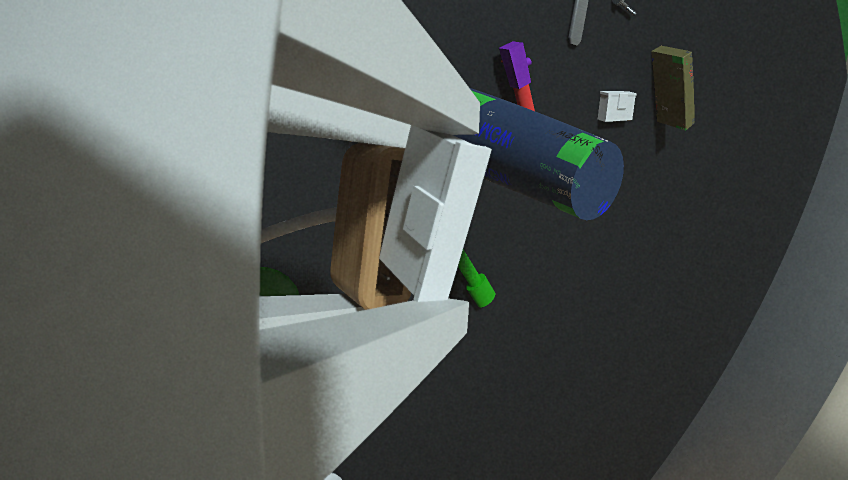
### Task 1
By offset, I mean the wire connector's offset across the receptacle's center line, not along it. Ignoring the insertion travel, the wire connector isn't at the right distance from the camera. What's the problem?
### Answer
It's too close to the camera.

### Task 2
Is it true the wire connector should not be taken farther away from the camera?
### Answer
No

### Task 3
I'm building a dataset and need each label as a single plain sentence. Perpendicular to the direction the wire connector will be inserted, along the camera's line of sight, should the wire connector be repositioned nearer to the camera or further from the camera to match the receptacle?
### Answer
It should be repositioned further from the camera.

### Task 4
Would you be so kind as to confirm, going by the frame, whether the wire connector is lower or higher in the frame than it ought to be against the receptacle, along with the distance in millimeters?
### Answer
Higher, 10 mm

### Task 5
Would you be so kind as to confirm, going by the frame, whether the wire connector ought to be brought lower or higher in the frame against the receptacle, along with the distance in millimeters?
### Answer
Lower, 10 mm

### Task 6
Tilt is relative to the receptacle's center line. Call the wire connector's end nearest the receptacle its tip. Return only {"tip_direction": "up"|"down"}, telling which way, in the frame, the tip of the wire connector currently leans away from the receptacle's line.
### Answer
{"tip_direction": "up"}

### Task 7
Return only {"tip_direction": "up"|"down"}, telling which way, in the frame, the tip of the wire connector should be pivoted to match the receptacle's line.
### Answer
{"tip_direction": "down"}

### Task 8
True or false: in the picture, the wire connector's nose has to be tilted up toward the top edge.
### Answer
False
